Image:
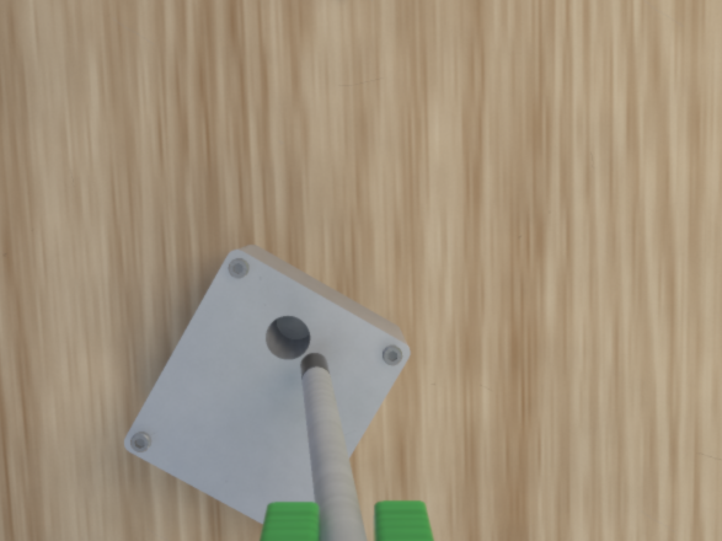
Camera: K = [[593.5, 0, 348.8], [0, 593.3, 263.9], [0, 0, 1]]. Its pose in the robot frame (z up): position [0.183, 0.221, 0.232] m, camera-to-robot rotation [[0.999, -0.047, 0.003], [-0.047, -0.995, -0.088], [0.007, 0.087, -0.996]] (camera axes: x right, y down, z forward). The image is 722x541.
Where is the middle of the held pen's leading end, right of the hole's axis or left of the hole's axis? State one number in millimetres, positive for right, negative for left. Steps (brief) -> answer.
Leading end at [313, 364], hole at [288, 337]
Gap along the axis ≈ 9.7 mm
Pushed straight in, it lands at [315, 357]
Its miss has a component of 27.1 px right
Scale that way ≈ 2.94 px/mm
Offset = 27.1 / 2.94 = 9.2 mm
=> 9.2
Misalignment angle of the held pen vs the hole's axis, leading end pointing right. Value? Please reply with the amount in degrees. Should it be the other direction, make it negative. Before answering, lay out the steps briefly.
Leading end at [313, 364]
50 mm back along its center line: [327, 444]
If it were straight, that would be at [302, 417]
The difference has a component of 23.8 px right
At about 4.13 px/mm, that's 23.8 / 4.13 = 5.8 mm
Its tail end leans asin(5.8 / 50) = 7° that way, so its leading end points left
=> -7
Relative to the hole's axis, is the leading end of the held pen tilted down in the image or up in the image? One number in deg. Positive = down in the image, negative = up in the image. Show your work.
Leading end at [313, 364]
50 mm back along its center line: [327, 444]
If it were straight, that would be at [302, 417]
The difference has a component of 28.9 px down in the image
At about 4.01 px/mm, that's 28.9 / 4.01 = 7.2 mm
Its tail end leans asin(7.2 / 50) = 8° that way, so its leading end points up in the image
=> -8
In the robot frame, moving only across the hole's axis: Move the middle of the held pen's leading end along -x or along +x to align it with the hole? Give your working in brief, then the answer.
Move right ≈ -9.2 mm, along [1.00, -0.05, 0.00]
Move down in the image ≈ -6.7 mm, along [-0.05, -1.00, 0.00]
x: -9.2 × 1.0 + -6.7 × -0.05 = -8.9 mm
=> -x
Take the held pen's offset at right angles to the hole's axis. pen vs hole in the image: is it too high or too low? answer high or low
low
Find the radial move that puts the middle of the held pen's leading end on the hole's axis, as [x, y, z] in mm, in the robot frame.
[-8.9, 7.1, 0.0]
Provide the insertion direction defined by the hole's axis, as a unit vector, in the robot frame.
[0.00, 0.00, -1.00]
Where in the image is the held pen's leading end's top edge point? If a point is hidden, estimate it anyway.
[313, 354]
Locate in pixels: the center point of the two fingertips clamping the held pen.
[346, 520]
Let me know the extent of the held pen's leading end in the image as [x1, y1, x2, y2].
[303, 354, 324, 374]
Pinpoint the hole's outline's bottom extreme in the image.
[288, 359]
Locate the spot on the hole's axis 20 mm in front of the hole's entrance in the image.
[281, 351]
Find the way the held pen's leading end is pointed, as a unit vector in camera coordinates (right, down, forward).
[-0.12, -0.23, 0.97]
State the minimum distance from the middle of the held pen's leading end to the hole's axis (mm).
11.4 mm
